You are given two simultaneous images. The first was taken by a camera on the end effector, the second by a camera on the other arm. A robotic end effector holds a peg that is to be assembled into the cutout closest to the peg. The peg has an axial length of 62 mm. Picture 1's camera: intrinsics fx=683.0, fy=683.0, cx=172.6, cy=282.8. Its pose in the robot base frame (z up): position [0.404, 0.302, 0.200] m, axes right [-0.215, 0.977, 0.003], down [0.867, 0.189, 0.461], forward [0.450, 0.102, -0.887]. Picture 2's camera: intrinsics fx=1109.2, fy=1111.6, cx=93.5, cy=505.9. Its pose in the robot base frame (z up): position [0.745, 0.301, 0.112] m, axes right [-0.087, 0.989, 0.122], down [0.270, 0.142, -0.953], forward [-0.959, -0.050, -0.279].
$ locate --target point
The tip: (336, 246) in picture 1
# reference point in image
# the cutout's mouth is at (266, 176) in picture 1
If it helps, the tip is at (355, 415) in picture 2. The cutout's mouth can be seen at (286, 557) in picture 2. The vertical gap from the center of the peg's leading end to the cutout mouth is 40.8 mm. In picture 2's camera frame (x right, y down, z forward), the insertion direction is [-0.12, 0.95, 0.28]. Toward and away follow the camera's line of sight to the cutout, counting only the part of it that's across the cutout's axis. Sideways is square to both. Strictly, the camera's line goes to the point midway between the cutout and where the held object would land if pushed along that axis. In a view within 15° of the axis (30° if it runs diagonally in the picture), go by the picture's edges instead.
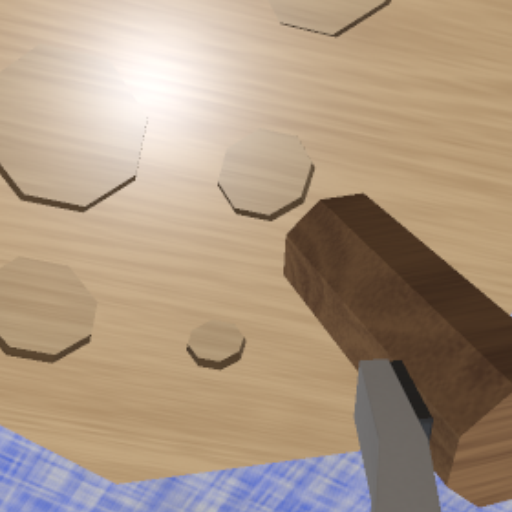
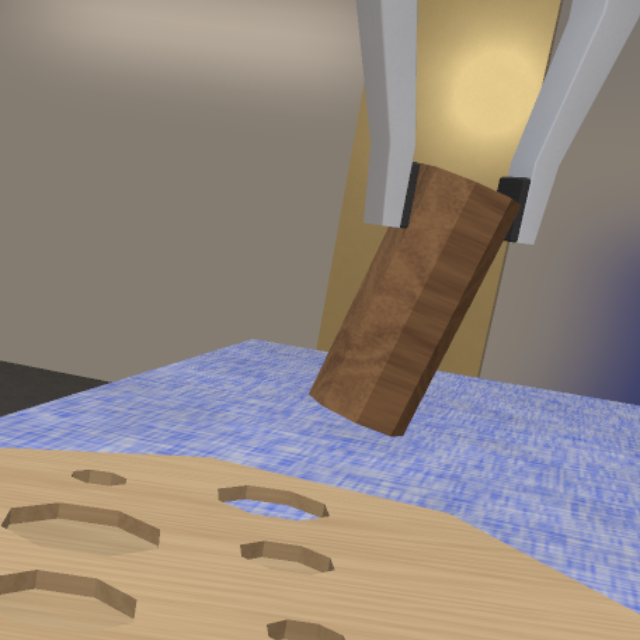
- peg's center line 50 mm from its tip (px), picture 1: (476, 392)
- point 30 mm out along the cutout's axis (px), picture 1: (281, 217)
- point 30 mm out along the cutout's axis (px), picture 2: (306, 449)
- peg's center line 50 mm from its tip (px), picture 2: (446, 231)
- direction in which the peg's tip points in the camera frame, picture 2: [-0.38, 0.88, 0.30]
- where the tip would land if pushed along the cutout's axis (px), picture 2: (327, 563)
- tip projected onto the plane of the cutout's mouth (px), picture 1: (304, 185)

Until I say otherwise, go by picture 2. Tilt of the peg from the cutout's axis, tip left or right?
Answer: left

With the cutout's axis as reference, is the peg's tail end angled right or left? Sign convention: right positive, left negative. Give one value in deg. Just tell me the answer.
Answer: +15
